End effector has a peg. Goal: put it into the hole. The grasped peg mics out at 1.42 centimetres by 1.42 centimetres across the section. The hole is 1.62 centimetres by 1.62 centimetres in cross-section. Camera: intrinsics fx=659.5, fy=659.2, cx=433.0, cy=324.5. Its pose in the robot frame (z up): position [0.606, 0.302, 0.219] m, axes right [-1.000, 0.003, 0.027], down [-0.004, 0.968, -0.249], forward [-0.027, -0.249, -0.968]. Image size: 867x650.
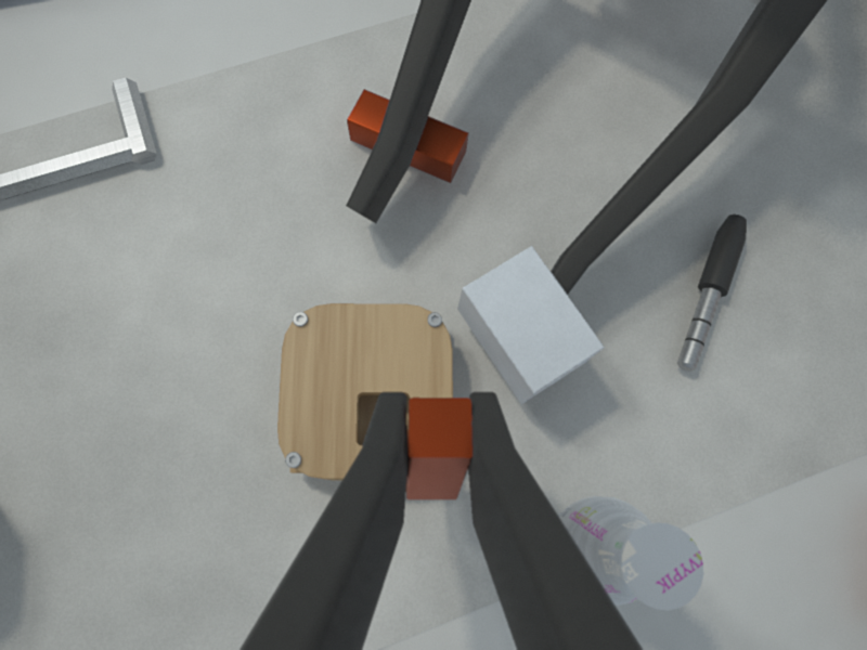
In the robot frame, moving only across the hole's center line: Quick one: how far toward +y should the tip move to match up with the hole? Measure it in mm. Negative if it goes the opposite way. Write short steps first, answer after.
Move to the right ≈ -14.4 mm, along [-1.00, 0.00, 0.00]
Move toward the bottom of the picture ≈ -16.8 mm, along [0.00, 1.00, 0.00]
y: -14.4 × 0.0 + -16.8 × 1.0 = -16.8 mm
So: -16.8
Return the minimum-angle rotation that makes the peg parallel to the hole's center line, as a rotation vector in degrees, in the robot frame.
[-13, 2, 0]
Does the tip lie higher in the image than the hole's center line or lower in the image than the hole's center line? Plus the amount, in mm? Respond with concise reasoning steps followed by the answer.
Tip at [431, 474], hole at [383, 418]
Gap along the axis ≈ 11.8 mm
Pushed straight in, it lands at [430, 475]
Its miss has a component of 56.7 px toward the bottom of the picture
Scale that way ≈ 3.38 px/mm
Offset = 56.7 / 3.38 = 16.8 mm
So: Lower, 16.8 mm
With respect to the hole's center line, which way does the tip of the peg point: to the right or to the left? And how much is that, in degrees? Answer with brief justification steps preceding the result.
Tip at [431, 474]
30 mm back along its center line: [438, 441]
If it were straight, that would be at [434, 470]
The difference has a component of 3.3 px to the right
At about 4.21 px/mm, that's 3.3 / 4.21 = 0.8 mm
Its back end leans asin(0.8 / 30) = 2° that way, so its tip points to the left
So: Left, 2 deg
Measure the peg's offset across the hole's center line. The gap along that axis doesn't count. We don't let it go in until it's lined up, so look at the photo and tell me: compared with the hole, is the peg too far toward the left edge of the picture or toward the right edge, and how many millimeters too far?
Toward the right edge, 14.4 mm
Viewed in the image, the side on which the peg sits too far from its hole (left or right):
Right
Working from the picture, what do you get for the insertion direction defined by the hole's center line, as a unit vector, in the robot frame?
[0.00, 0.00, -1.00]
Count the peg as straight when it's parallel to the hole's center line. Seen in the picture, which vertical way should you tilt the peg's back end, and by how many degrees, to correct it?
Down, 13°
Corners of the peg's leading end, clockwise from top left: [406, 449], [456, 449], [457, 500], [406, 500]
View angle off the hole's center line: 7 deg
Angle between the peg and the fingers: 50 deg
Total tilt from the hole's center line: 13 deg
